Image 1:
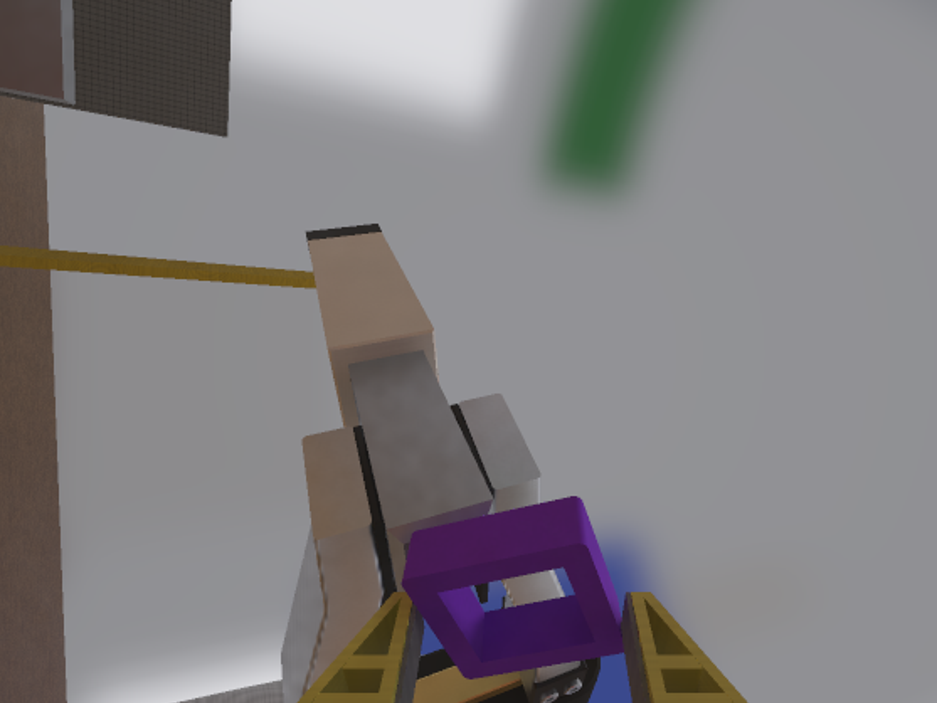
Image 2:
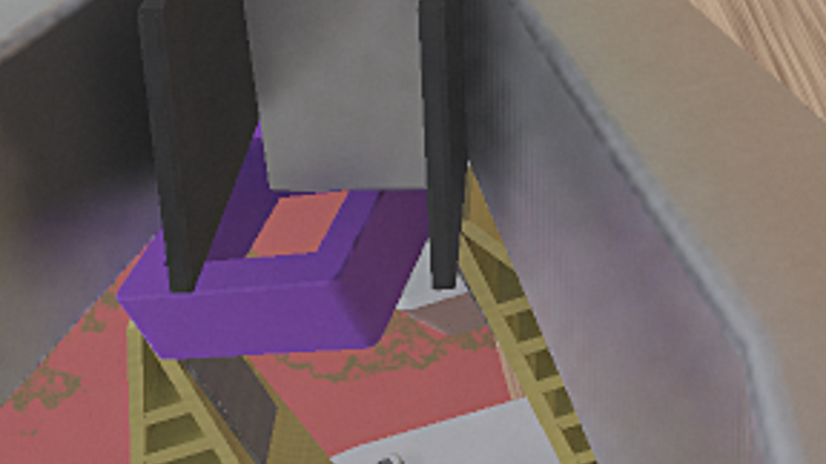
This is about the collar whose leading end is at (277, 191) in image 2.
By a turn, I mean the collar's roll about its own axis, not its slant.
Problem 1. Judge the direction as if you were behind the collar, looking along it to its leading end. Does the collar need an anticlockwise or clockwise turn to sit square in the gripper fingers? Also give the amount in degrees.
clockwise, 17 degrees

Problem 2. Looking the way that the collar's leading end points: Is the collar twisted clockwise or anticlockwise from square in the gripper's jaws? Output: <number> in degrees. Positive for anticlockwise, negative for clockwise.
17

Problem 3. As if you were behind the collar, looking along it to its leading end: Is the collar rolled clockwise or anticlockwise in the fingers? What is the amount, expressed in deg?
anticlockwise, 17 degrees
